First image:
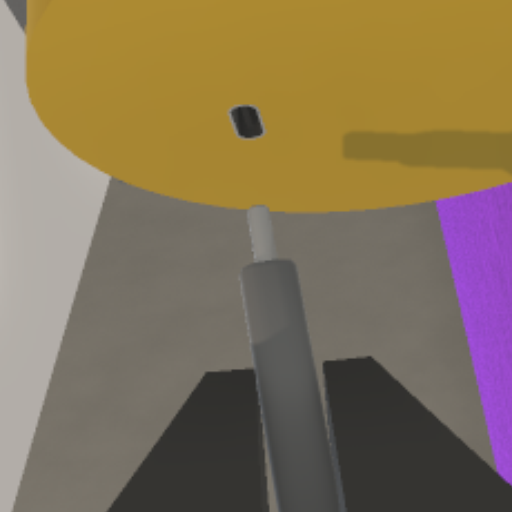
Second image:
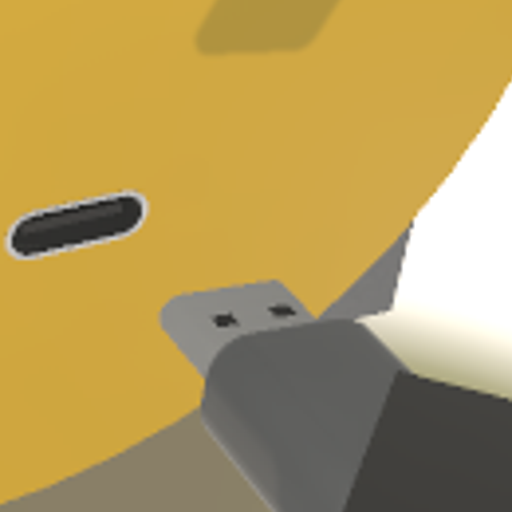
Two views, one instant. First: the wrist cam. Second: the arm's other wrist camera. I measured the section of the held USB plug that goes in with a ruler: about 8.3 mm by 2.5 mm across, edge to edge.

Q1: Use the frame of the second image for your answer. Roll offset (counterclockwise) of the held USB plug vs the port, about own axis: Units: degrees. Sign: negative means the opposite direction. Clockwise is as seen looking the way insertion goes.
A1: -5.4
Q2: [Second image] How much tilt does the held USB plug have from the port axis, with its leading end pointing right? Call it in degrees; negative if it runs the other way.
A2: -2.3
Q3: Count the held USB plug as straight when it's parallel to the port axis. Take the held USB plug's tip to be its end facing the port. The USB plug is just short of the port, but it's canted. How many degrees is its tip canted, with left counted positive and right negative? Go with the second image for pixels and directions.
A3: +2.3°
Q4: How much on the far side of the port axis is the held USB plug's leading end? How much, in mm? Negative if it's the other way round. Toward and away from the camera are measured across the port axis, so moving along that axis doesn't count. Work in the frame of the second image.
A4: 2.8
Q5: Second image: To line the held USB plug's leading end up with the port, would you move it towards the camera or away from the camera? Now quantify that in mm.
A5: towards, 2.8 mm
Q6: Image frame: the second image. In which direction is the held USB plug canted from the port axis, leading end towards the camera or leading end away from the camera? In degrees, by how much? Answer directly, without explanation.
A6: away, 3.1 degrees
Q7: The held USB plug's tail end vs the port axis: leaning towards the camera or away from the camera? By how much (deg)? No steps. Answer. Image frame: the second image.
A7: towards, 3.1 degrees
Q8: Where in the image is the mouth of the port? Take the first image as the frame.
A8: [247, 122]
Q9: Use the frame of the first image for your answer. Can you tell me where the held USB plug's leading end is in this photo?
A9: [258, 217]
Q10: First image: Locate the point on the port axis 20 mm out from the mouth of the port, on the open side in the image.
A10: [262, 288]
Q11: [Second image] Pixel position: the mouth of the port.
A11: [77, 224]
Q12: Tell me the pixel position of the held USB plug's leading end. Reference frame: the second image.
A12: [221, 303]
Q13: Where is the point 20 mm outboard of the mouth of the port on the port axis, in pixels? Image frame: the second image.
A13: [231, 435]
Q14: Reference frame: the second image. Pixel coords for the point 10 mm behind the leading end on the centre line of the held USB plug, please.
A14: [311, 403]
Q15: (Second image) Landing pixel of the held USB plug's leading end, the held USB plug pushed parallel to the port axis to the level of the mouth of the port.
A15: [148, 211]
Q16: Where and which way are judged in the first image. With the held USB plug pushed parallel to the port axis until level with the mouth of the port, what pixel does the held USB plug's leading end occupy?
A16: [251, 139]
